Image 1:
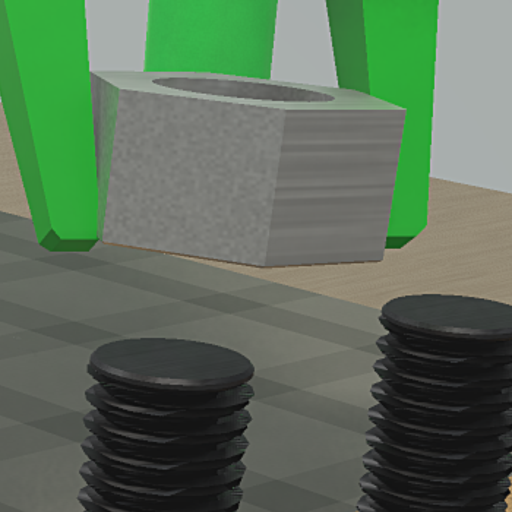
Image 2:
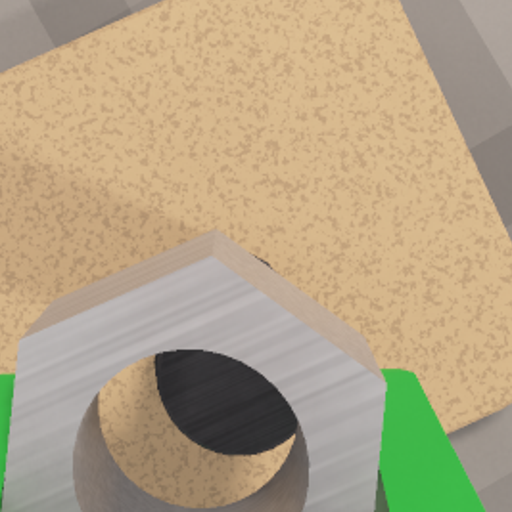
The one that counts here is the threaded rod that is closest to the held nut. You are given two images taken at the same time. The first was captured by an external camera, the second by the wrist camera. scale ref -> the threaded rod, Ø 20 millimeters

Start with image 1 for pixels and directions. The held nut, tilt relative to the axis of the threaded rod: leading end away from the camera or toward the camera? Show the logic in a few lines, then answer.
Leading end at [223, 238]
10 mm back along its center line: [234, 151]
If it were straight, that would be at [231, 152]
The difference has a component of 0.8 px away from the camera
At about 1.51 px/mm, that's 0.8 / 1.51 = 0.5 mm
Its tail end leans asin(0.5 / 10) = 3° that way, so its leading end points toward the camera
Answer: toward
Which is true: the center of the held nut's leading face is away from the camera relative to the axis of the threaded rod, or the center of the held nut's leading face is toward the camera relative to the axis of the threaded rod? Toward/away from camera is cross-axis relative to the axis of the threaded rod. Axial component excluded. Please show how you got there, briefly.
Image 1: leading end at [223, 238], threaded rod at [172, 358]
Image 2: leading end at [198, 407], threaded rod at [239, 373]
Let g be the gap along the axis, d the offset away from image 1's camera, and s the offset to the right in image 1
s ≈ 4.6 mm
In image 1 it looks 14.1 mm out along the axis: 0.97 g + 0.26 d = 14.1
In image 2 it looks 2.5 mm out along the axis: 0.24 g + 0.83 d - 0.5 s = 2.5
Solving: g = 14.1 mm, d = 1.7 mm
Answer: away
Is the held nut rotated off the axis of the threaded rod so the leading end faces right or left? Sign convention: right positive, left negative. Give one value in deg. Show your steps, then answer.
Leading end at [223, 238]
10 mm back along its center line: [234, 151]
If it were straight, that would be at [231, 152]
The difference has a component of 3.2 px right
At about 8.89 px/mm, that's 3.2 / 8.89 = 0.4 mm
Its tail end leans asin(0.4 / 10) = 2° that way, so its leading end points left
Answer: -2
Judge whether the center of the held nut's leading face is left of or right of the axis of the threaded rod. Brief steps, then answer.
Leading end at [223, 238], threaded rod at [172, 358]
Gap along the axis ≈ 14.2 mm
Pushed straight on, it lands at [211, 357]
Its miss has a component of 39.3 px right
Scale that way ≈ 8.61 px/mm
Offset = 39.3 / 8.61 = 4.6 mm
Answer: right
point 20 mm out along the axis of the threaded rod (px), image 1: [187, 188]
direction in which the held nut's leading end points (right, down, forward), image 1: [-0.08, 0.95, 0.31]
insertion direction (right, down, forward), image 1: [-0.03, 0.93, 0.35]
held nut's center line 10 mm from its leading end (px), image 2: [193, 440]
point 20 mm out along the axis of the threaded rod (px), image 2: [249, 423]
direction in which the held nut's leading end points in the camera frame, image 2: [0.06, 0.02, 1.00]
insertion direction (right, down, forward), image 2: [0.01, 0.06, 1.00]
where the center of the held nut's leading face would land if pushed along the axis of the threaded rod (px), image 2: [196, 374]
